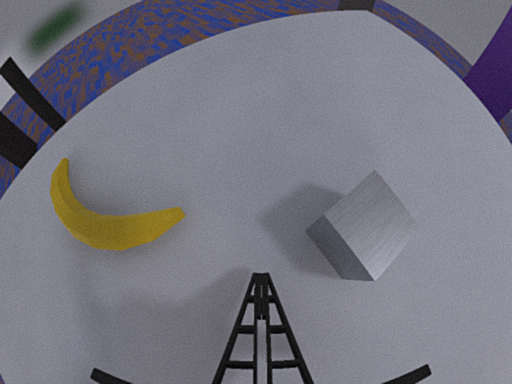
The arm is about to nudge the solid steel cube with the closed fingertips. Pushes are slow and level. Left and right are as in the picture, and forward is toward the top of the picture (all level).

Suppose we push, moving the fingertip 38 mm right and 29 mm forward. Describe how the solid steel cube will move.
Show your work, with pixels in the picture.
The push goes from (260, 275) to (322, 224).
In the picture, it goes mostly right.
The center of mass is at (359, 229). Projected to the push's height, it's at (354, 232).
The push's line passes above the center of mass.
Pushing right, above the center of mass, turns it clockwise.
Answer: It slides, and turns clockwise by about 15° (seen from above).
